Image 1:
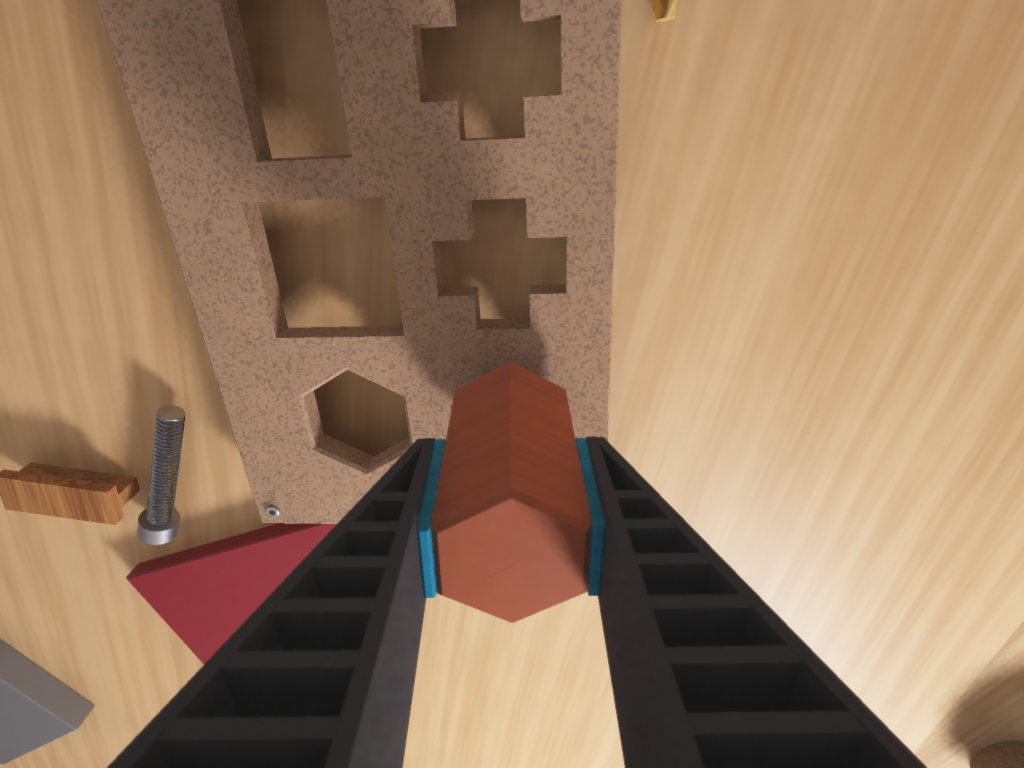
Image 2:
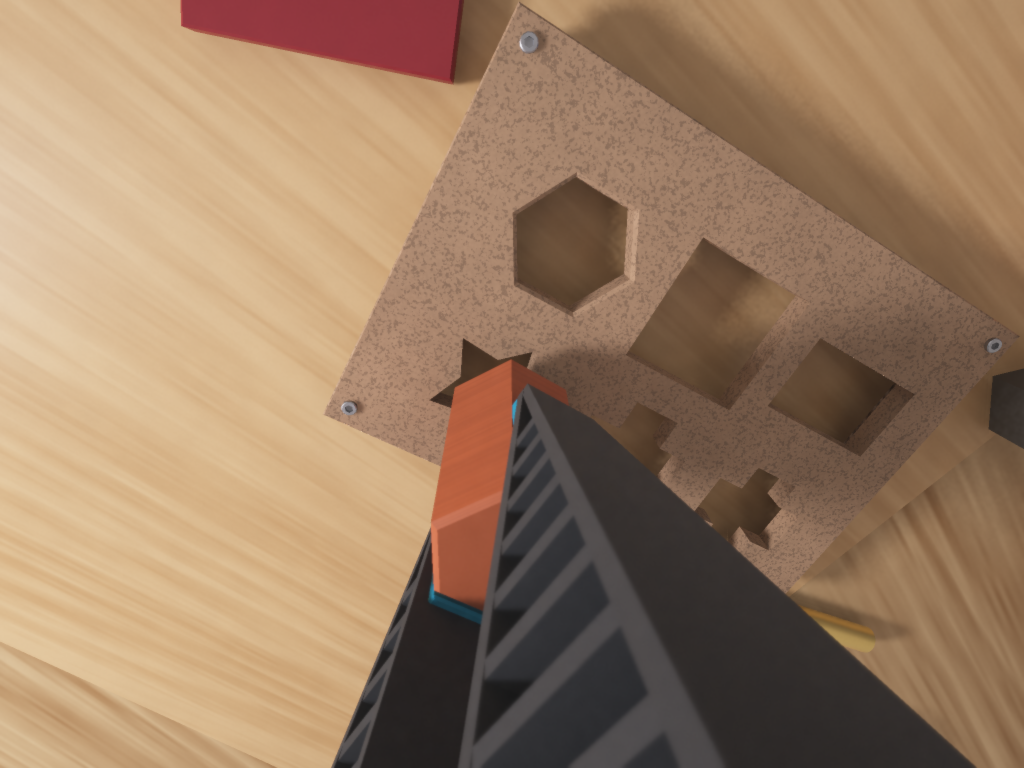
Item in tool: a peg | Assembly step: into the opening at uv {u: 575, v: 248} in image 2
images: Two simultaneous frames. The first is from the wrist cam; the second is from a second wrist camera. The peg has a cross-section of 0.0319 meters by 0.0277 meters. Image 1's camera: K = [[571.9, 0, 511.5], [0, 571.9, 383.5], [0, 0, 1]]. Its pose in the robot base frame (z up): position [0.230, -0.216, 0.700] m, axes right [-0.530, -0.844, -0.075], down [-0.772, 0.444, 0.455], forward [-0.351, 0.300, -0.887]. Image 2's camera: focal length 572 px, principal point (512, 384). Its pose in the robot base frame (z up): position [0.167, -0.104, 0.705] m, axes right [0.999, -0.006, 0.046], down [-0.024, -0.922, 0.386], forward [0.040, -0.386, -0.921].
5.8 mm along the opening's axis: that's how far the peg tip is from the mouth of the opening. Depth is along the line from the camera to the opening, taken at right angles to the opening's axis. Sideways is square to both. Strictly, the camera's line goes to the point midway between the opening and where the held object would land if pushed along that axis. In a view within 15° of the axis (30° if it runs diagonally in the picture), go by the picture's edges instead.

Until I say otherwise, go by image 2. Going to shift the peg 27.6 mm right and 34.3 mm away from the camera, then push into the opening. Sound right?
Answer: Not yet. That move goes the wrong way. Tilt the peg's rear end 3° right and 3° towards the camera, pivoting on its tip. Twist it 2° counterclockwise, as seen from its rear end. Move the peg 27.6 mm right and 34.3 mm towards the camera. Then push it straight in.
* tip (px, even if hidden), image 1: (510, 415)
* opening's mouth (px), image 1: (356, 423)
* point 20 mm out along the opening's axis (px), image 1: (331, 465)
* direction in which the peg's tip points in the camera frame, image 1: [-0.01, -0.45, 0.89]
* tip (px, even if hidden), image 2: (509, 414)
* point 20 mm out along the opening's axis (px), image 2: (589, 264)
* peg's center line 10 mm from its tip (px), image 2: (509, 434)
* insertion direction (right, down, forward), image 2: [-0.05, -0.39, 0.92]
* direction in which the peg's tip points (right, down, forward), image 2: [-0.01, -0.45, 0.89]
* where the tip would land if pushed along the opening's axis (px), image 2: (508, 404)
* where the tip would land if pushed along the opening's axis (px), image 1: (512, 404)
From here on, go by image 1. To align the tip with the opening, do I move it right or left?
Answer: left
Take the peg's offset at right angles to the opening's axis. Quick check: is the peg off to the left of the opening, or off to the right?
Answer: It's off to the right.
